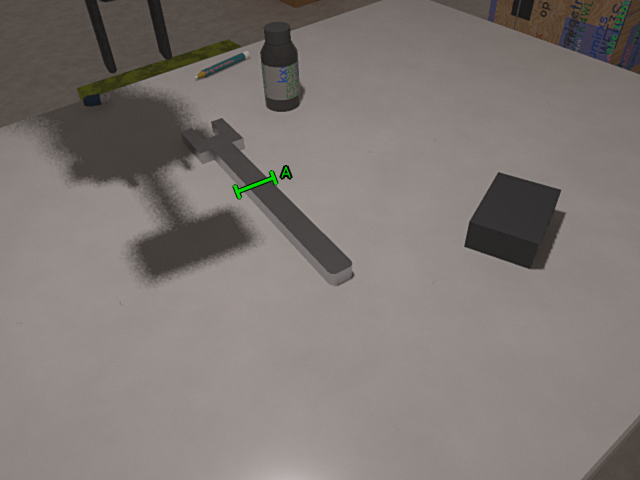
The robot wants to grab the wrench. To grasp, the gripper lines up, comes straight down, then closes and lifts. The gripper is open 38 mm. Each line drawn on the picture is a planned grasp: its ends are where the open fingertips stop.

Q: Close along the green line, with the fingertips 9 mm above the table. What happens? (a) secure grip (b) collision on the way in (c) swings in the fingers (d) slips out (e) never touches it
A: a
